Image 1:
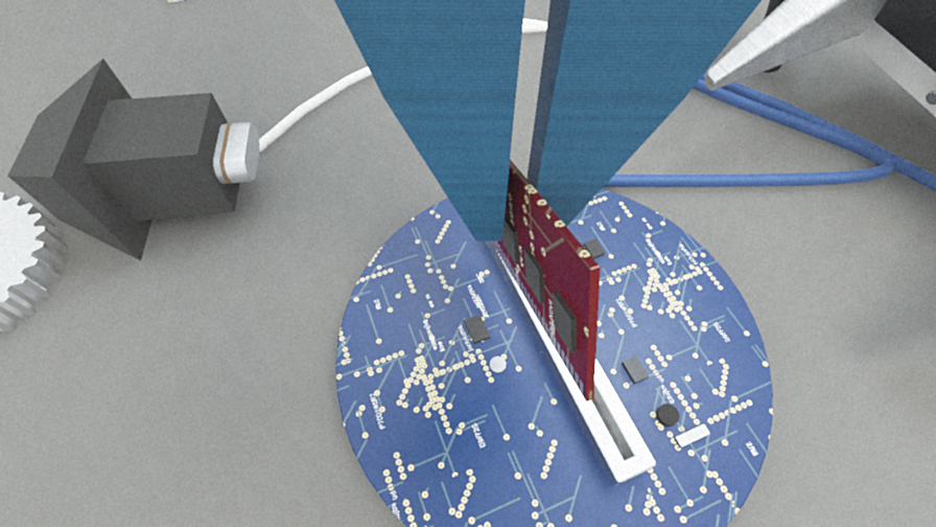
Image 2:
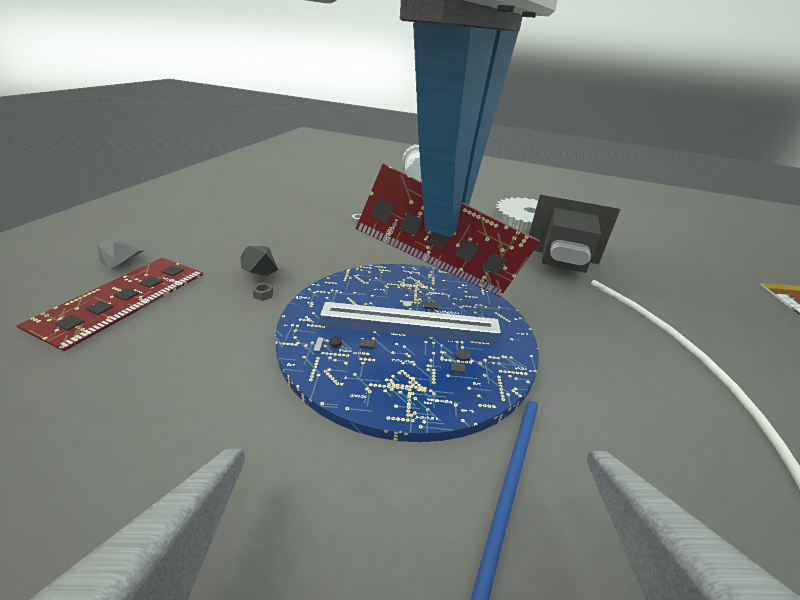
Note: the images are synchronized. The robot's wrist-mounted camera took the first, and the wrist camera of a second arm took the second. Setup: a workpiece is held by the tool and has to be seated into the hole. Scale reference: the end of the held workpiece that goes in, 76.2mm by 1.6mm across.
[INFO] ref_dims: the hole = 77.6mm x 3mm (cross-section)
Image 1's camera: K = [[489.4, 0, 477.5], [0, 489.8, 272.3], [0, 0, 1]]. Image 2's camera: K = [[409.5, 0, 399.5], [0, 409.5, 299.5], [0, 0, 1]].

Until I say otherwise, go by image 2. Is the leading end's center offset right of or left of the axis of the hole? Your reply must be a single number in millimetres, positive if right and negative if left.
5.7

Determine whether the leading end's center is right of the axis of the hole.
Yes

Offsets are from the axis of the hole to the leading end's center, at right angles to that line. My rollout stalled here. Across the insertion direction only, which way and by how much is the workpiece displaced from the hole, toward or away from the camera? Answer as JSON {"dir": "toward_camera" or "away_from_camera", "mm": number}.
{"dir": "away_from_camera", "mm": 12.0}

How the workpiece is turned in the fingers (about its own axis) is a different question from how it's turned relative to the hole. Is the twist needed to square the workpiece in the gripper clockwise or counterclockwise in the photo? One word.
clockwise

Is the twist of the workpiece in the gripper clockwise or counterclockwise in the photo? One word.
counterclockwise

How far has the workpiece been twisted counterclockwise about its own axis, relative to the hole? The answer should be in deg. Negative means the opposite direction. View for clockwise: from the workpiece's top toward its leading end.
-4

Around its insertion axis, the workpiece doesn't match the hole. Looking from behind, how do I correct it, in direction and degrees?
Counter-clockwise by 4°

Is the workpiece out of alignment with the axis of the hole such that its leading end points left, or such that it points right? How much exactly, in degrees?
Left, 20°
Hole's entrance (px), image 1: [557, 325]
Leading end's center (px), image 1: [517, 279]
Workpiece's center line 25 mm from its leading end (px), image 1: [508, 190]
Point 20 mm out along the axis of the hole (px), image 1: [568, 290]
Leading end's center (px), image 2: [429, 263]
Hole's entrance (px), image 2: [410, 316]
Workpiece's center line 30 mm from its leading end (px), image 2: [460, 208]
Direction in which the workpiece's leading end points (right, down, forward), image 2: [-0.41, 0.74, 0.53]
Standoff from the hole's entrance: 23.5 mm
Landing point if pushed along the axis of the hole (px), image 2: [424, 304]
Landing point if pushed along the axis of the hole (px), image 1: [510, 321]
